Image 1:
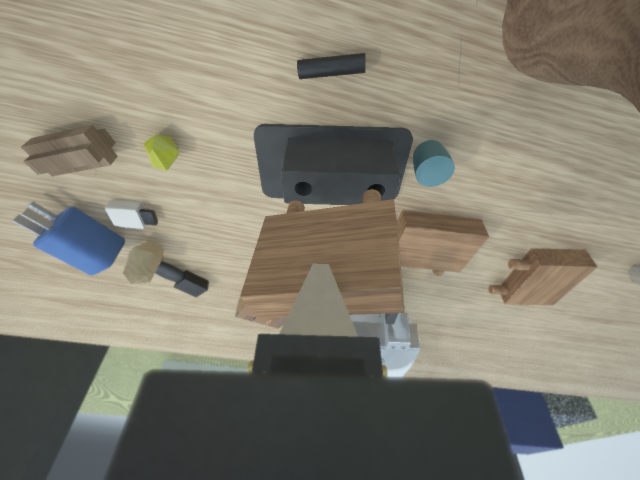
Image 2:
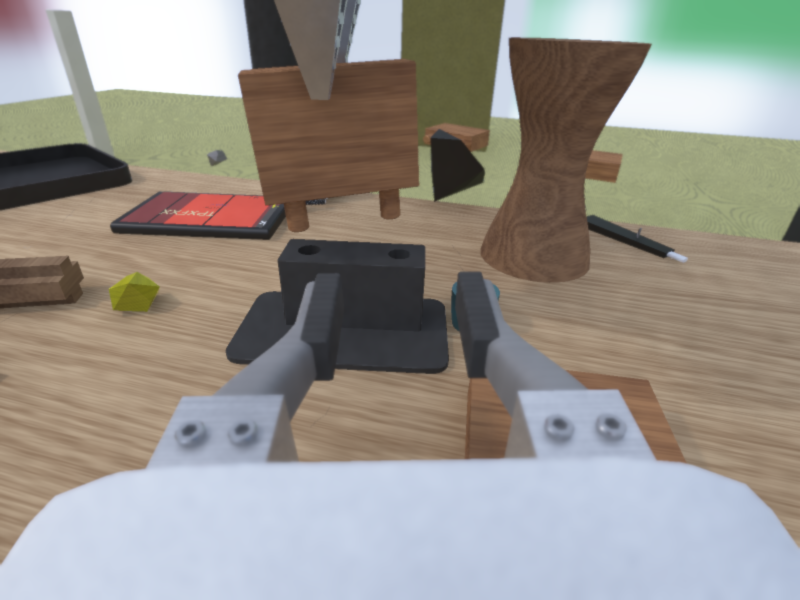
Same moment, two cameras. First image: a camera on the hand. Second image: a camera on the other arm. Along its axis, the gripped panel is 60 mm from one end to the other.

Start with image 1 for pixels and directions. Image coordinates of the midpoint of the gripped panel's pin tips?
(333, 201)
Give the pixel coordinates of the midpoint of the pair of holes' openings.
(339, 190)
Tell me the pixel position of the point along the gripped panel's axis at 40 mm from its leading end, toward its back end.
(325, 263)
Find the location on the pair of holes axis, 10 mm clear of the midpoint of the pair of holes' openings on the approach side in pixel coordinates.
(339, 202)
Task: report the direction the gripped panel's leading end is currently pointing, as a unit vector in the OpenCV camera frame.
[0.11, -0.75, 0.65]
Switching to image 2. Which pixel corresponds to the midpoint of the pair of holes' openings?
(354, 252)
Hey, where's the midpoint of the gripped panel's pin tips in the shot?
(345, 222)
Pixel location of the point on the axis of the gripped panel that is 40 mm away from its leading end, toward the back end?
(334, 124)
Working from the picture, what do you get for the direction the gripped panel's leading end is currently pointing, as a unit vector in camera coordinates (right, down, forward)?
[0.05, 0.86, 0.51]
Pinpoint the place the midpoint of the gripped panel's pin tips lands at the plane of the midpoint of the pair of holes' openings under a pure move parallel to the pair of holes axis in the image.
(346, 248)
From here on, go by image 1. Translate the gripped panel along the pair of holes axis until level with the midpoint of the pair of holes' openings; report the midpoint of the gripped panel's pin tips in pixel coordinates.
(333, 185)
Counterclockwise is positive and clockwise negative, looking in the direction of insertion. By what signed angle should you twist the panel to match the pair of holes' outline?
-16.6°
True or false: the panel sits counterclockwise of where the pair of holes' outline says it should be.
True.
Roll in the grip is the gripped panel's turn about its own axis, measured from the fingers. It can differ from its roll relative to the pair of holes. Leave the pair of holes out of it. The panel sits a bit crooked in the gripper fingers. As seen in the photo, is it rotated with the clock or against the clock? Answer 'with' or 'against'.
against
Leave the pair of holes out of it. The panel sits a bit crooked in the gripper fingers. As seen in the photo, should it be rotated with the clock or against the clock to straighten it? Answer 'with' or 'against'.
with
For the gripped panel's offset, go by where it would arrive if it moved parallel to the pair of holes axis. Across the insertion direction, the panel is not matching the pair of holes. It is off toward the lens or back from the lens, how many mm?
Toward the lens, 3 mm.
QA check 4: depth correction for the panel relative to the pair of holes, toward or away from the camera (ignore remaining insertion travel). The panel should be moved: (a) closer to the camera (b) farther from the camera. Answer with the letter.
b
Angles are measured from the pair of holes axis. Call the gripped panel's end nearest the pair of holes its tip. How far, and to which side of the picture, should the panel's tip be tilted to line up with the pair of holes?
4.6° to the left
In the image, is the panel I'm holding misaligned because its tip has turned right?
Yes
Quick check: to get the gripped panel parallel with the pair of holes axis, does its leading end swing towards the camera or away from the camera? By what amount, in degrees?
Towards, 0.4°
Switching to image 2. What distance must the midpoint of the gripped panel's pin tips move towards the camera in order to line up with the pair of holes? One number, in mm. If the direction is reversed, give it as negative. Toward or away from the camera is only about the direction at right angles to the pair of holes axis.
3
